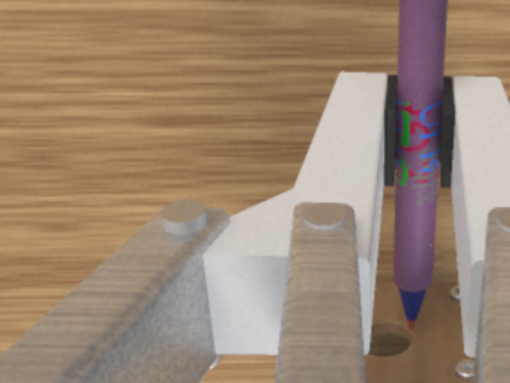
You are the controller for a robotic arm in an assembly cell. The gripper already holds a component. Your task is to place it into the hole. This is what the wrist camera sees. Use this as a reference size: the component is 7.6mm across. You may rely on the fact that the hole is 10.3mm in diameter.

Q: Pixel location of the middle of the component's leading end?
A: (411, 329)

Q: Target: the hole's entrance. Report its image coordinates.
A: (385, 336)

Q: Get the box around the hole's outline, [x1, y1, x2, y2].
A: [359, 320, 411, 353]

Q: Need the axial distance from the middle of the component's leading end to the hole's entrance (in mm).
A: 1.6 mm

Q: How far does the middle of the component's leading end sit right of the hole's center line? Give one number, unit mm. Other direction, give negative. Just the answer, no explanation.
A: 5.0

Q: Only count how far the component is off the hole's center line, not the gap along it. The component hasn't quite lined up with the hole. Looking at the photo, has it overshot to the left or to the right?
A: It has overshot to the right.

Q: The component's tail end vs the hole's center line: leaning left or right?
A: Right

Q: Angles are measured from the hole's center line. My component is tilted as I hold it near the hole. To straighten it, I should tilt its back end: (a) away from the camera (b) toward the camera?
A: a

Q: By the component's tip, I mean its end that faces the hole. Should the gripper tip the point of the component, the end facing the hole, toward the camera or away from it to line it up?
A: Toward the camera

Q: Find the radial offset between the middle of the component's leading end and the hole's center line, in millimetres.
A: 5.0 mm
